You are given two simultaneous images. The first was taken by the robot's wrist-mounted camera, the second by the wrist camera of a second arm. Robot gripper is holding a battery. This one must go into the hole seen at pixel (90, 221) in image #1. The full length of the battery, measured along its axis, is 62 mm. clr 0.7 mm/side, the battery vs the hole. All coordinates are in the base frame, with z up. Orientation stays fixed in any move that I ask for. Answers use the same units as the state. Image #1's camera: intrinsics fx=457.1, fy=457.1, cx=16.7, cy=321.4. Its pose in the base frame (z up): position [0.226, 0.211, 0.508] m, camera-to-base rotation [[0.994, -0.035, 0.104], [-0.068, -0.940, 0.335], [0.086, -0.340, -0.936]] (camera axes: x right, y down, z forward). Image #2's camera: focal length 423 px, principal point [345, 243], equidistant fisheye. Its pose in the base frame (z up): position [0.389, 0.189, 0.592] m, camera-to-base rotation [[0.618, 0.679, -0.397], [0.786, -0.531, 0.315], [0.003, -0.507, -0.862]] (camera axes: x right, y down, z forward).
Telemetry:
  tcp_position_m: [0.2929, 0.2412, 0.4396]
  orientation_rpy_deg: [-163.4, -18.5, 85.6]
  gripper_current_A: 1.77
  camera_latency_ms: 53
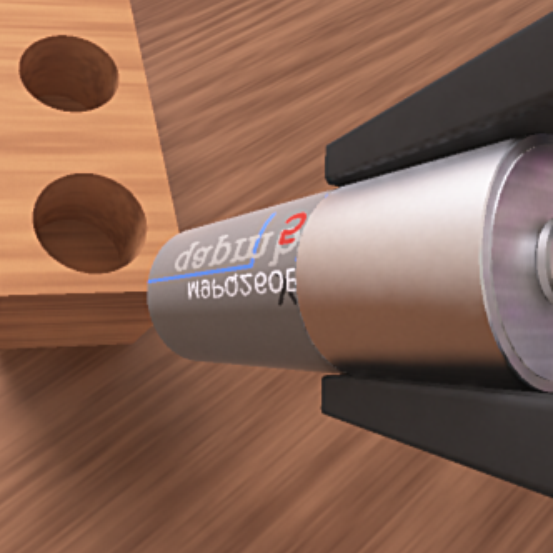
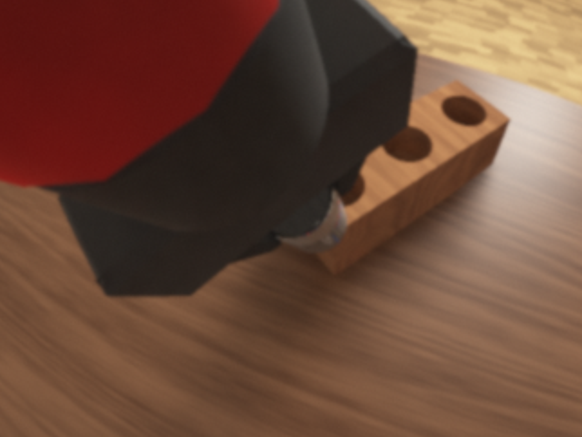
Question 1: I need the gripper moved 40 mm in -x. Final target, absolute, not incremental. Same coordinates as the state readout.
[0.2529, 0.2412, 0.4396]

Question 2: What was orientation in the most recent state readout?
[-163.4, -18.5, 85.6]

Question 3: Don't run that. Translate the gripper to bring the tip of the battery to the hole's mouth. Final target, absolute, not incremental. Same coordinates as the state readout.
[0.2715, 0.2712, 0.4265]
